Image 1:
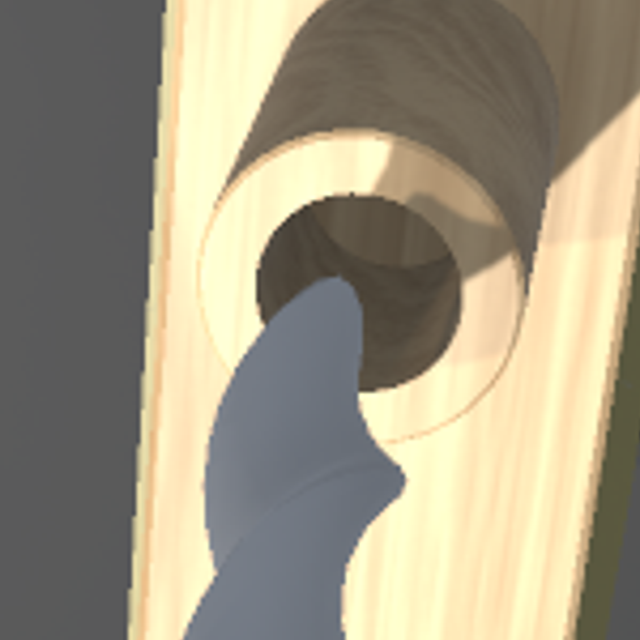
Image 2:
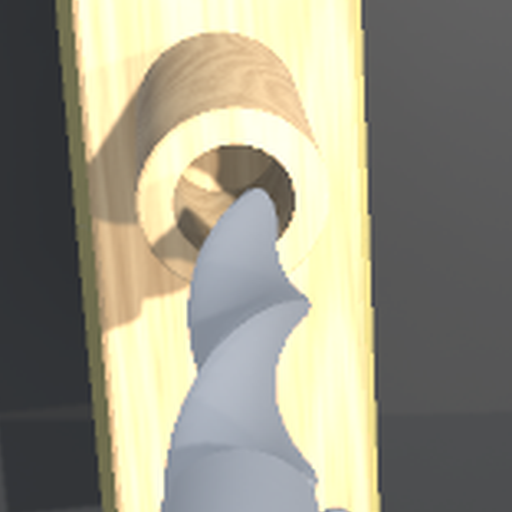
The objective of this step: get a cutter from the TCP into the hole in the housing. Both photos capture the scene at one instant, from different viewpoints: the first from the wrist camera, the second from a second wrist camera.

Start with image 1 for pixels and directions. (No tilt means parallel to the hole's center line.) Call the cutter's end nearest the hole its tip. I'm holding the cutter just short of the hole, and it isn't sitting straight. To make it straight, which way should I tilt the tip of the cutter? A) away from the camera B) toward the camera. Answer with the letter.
B
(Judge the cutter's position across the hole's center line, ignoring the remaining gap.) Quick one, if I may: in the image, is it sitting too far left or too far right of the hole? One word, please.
left
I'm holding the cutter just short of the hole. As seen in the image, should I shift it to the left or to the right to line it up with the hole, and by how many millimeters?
To the right, 1.1 mm
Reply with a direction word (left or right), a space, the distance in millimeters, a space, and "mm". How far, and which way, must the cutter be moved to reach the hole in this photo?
right 1.1 mm
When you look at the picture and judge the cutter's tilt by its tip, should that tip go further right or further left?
The tip should go further right.
